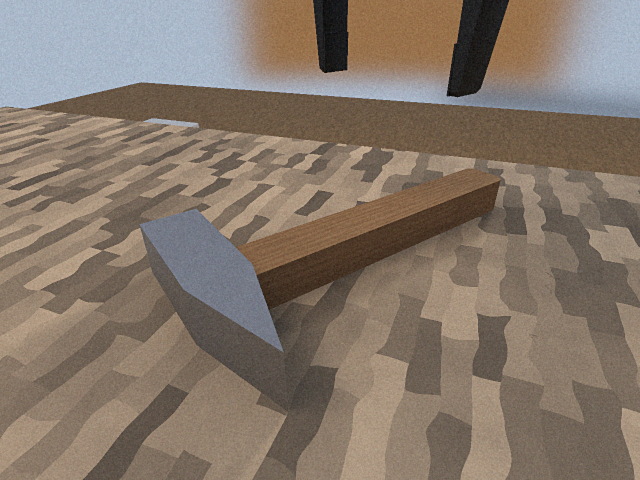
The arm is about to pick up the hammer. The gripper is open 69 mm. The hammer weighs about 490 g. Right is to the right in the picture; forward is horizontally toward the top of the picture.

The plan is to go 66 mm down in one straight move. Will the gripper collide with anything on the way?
No.
